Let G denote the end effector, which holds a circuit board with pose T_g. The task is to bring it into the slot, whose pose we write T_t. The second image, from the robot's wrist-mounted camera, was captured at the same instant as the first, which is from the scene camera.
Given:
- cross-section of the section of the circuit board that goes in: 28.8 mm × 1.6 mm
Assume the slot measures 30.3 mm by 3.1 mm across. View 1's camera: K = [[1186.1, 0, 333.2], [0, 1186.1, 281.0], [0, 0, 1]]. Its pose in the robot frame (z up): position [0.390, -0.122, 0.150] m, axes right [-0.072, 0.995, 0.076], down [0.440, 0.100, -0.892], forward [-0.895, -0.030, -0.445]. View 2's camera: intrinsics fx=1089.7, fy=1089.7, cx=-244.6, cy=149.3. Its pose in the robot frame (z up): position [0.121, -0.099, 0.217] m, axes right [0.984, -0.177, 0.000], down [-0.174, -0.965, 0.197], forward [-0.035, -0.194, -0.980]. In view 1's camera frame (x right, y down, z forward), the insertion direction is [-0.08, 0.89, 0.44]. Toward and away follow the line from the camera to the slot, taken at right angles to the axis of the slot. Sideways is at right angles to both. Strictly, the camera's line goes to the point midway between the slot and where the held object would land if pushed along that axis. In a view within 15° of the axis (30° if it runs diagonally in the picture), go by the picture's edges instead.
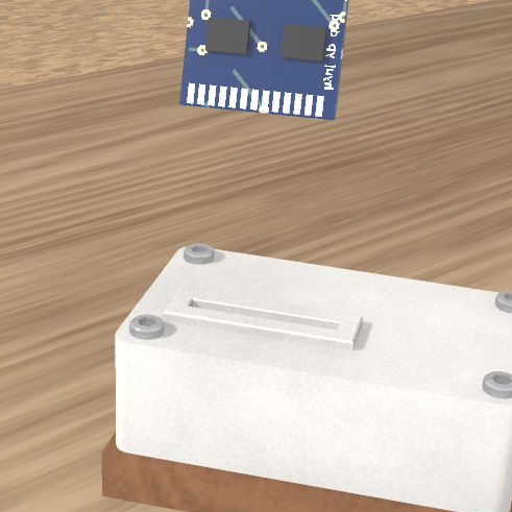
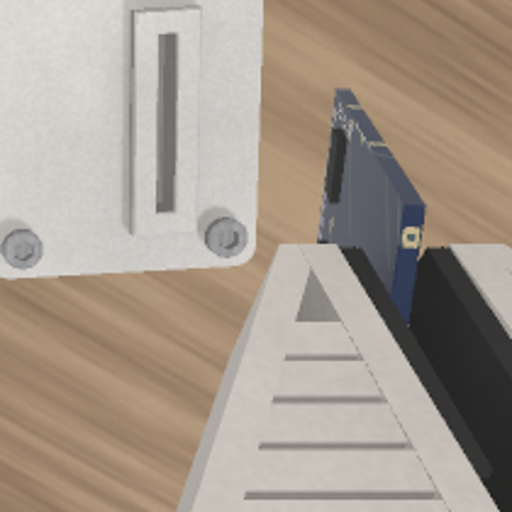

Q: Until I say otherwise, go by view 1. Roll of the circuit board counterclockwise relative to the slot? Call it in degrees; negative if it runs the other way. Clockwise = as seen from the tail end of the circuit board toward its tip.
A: -3.4
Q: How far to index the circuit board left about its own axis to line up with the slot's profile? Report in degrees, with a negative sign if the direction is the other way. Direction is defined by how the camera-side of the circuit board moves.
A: -3.4
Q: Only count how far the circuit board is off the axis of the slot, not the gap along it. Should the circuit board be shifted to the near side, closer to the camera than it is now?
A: No
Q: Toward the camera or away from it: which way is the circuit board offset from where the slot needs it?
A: Toward
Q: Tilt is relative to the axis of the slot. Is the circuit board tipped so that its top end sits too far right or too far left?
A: right
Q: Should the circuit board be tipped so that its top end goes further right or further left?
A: left
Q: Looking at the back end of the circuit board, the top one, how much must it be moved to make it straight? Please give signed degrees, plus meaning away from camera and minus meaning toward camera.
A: -21.8°
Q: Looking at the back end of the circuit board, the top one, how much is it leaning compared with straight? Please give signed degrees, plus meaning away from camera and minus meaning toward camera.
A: +21.8°
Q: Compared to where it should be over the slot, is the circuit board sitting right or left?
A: left
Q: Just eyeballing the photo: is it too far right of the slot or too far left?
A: It's too far left.
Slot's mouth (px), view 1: [263, 313]
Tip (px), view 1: [256, 112]
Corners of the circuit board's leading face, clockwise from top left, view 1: [179, 104], [333, 120], [335, 120], [182, 105]
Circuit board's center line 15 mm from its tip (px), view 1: [265, 28]
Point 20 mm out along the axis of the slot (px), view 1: [269, 221]
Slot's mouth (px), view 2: [167, 124]
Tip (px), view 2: [328, 198]
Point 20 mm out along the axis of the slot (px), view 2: [216, 147]
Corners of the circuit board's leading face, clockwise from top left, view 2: [335, 87], [350, 88], [322, 303], [309, 302]
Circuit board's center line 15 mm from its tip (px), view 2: [342, 233]
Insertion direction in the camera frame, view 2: [0.00, -0.20, 0.98]
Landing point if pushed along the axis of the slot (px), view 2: [196, 136]
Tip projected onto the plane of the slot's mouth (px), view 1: [246, 323]
